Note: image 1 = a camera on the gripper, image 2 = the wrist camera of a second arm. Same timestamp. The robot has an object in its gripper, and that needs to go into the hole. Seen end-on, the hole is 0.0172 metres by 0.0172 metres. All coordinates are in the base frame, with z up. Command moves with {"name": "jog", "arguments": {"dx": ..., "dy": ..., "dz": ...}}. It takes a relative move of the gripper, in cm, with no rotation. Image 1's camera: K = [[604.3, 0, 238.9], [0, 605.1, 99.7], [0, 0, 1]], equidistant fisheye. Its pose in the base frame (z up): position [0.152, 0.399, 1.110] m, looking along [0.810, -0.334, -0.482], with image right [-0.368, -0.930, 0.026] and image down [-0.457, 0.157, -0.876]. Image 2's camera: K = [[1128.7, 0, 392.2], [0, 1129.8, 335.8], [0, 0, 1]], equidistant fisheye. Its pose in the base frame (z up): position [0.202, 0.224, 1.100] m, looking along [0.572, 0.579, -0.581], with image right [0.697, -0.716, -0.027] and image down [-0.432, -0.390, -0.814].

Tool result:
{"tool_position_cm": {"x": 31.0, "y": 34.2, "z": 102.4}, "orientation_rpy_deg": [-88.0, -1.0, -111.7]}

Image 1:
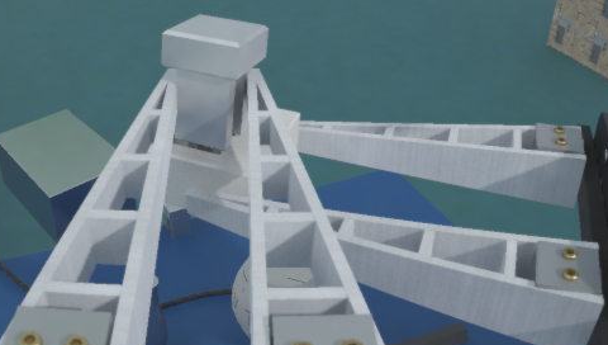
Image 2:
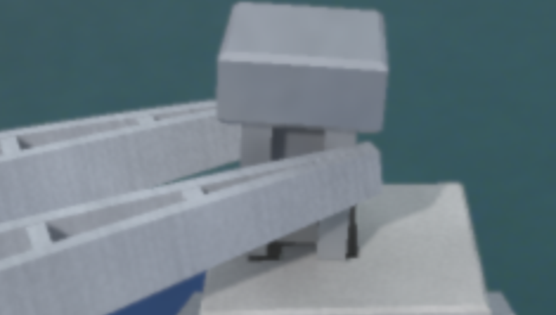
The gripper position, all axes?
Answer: {"x": 31.0, "y": 34.2, "z": 102.4}
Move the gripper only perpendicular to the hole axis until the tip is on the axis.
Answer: {"name": "jog", "arguments": {"dx": 0.3, "dy": 0.1, "dz": 0.0}}
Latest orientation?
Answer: [-88.0, -1.0, -111.7]
